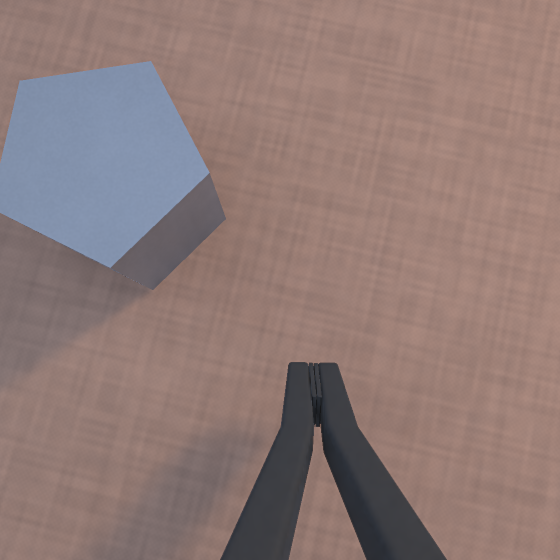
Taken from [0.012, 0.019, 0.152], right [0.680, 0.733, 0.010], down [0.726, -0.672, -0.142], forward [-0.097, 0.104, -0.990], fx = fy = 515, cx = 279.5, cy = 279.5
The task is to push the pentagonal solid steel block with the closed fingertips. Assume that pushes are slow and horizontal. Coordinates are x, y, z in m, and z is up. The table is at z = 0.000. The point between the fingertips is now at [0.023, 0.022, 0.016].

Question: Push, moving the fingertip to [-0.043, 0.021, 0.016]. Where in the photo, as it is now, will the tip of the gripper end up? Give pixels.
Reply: [141, 201]

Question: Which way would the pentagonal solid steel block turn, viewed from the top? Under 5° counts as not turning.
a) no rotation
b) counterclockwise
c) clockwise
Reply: a

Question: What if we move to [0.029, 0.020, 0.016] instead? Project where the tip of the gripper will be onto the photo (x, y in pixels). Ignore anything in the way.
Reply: [320, 399]

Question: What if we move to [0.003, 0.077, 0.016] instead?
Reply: [403, 185]

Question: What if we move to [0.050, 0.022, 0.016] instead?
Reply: [382, 453]

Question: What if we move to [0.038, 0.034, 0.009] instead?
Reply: [378, 384]

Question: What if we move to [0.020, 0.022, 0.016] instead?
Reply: [302, 366]
